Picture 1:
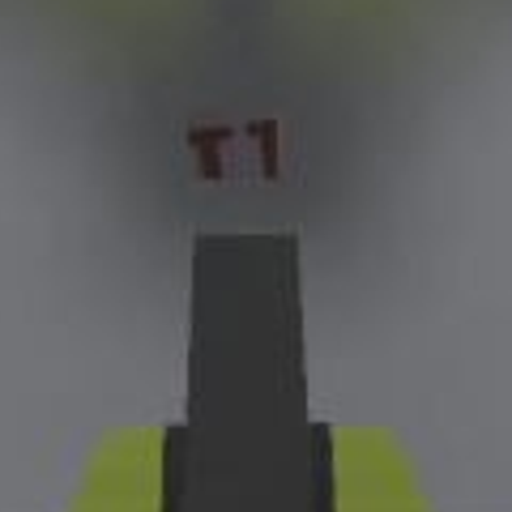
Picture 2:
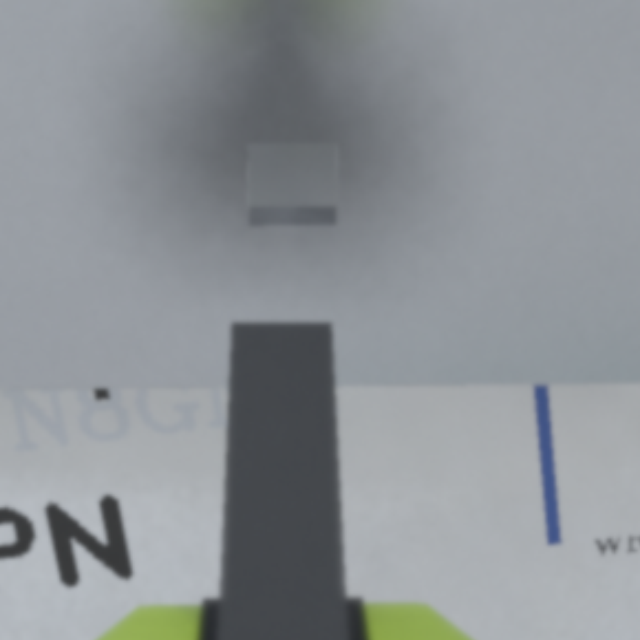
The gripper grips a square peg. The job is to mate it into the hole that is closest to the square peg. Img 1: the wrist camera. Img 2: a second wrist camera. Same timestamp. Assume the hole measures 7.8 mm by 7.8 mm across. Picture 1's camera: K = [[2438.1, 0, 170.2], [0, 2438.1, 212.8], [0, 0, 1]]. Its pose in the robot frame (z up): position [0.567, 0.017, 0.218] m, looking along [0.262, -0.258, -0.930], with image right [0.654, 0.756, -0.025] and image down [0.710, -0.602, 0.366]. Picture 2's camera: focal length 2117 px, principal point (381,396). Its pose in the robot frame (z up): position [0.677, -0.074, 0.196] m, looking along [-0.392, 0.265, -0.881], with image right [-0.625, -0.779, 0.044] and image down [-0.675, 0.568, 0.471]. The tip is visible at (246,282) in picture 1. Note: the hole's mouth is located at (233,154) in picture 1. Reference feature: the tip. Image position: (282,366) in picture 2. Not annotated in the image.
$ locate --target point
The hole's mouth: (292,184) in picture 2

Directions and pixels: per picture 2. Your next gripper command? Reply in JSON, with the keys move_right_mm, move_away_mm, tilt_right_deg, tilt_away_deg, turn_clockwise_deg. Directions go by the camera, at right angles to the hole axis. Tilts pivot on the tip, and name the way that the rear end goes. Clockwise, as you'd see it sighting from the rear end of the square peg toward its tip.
{"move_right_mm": 1.0, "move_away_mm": -1.6, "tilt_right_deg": 0, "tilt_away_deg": 0, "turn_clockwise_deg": 0}
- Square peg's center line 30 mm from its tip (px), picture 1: (247,473)
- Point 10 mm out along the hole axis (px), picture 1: (233,196)
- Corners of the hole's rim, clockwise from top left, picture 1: (186,111), (278,110), (279,196), (188,197)
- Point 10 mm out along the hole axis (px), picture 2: (293,230)
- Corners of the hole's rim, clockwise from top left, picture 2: (247,143), (336,143), (336,225), (249,225)
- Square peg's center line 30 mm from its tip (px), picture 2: (282,585)
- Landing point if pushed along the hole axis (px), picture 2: (281,202)
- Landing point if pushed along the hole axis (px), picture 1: (244,135)
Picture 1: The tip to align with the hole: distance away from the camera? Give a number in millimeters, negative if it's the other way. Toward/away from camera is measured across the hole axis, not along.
1.7
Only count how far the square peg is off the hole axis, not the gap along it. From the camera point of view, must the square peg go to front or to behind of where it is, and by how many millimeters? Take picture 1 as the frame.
To behind, 1.7 mm
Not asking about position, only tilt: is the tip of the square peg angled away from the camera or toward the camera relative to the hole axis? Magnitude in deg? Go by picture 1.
0°
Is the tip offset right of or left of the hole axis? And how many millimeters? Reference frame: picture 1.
Right, 1.0 mm
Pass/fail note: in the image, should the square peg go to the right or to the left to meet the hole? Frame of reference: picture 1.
To the left
